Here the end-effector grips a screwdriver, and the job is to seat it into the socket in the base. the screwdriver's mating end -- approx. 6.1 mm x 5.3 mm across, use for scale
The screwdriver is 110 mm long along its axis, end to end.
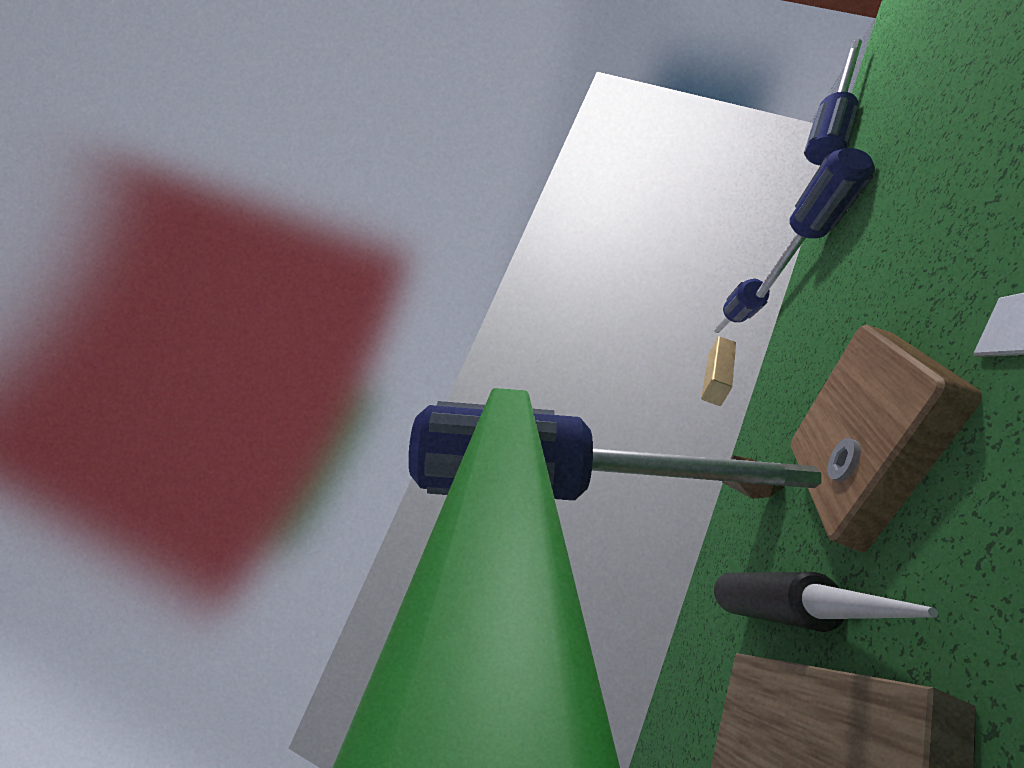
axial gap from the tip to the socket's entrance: 13 mm
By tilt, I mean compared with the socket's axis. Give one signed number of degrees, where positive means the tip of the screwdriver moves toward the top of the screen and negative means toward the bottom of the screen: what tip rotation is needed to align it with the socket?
-16
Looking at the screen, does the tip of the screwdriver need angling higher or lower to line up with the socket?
Lower
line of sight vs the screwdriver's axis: 57°
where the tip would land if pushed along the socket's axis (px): (864, 495)
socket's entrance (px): (840, 458)
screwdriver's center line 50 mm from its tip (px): (634, 462)
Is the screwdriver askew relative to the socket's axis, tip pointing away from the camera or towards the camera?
away
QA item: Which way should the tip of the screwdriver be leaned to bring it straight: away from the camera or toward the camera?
The tip should be leaned 13° toward the camera.
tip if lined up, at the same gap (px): (798, 443)
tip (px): (816, 477)
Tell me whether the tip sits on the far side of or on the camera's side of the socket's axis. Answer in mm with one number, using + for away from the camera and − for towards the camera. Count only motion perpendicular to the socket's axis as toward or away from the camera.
-21
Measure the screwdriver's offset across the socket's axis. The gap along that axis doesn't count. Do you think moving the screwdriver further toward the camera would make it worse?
Yes
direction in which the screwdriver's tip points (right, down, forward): [1.00, 0.08, 0.00]
